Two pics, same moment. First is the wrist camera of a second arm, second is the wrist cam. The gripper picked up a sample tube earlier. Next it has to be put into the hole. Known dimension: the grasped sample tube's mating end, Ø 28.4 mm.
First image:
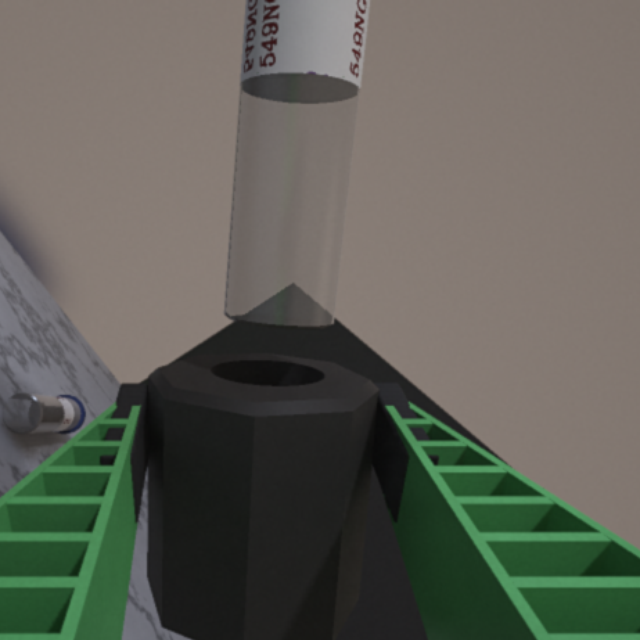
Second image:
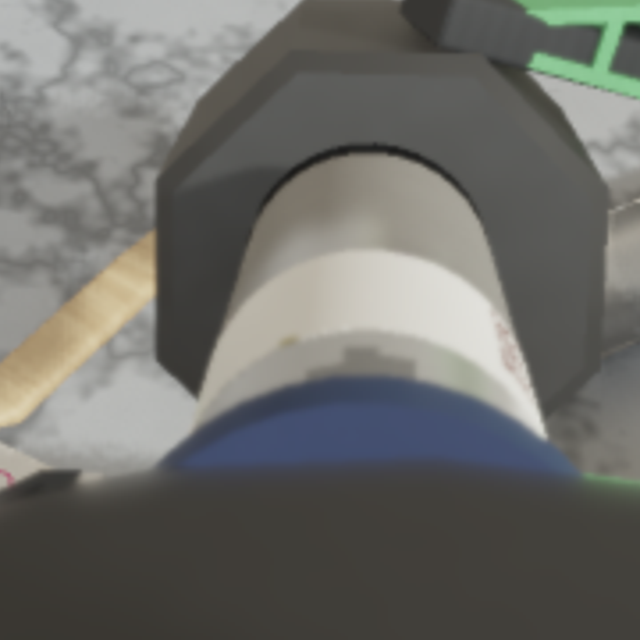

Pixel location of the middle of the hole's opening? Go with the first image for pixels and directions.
(267, 371)
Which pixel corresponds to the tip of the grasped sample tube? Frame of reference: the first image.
(278, 321)
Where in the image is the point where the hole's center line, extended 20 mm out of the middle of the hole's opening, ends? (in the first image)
(271, 295)
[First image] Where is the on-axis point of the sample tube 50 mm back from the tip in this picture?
(296, 115)
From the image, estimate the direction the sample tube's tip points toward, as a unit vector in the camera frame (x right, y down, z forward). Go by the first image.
[-0.07, 0.97, 0.22]
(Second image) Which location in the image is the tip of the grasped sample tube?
(368, 273)
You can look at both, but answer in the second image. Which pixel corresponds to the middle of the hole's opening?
(367, 263)
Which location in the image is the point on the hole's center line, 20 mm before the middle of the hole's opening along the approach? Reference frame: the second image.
(367, 306)
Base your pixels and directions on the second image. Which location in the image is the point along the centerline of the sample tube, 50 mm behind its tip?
(367, 392)
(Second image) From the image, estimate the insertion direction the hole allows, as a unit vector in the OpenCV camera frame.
[0.01, -0.20, 0.98]
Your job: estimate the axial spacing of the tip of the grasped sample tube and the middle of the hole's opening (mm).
13.4 mm
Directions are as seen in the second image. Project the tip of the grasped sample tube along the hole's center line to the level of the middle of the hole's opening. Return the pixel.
(368, 246)
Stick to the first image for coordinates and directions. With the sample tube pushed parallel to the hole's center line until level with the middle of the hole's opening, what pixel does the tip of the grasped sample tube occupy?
(275, 371)
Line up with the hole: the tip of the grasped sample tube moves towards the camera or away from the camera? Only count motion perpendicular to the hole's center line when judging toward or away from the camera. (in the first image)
towards
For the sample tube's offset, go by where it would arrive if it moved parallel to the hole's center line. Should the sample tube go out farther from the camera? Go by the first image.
No
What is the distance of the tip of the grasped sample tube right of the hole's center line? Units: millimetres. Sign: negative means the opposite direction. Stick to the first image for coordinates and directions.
+2.0
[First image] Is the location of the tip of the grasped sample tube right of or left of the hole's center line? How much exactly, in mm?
right, 2.0 mm
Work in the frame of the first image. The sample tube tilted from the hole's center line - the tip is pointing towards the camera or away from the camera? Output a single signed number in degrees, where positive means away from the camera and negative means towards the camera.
-1
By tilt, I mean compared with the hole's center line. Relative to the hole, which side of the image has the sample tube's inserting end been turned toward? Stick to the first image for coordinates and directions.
Left
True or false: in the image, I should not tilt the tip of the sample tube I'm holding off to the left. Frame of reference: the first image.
True
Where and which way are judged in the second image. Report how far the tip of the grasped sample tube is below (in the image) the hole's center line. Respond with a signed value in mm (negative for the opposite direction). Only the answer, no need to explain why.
-2.2
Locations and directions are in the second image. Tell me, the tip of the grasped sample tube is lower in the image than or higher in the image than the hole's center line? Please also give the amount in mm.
higher, 2.2 mm
